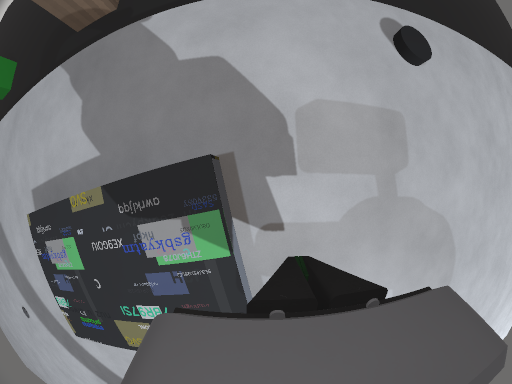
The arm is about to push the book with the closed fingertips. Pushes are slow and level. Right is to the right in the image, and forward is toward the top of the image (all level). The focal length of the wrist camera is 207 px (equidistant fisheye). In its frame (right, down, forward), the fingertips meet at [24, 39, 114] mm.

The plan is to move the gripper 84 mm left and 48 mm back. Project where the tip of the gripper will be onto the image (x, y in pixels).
[170, 314]

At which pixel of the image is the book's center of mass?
[115, 278]

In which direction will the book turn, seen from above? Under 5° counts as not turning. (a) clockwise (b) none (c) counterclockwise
a
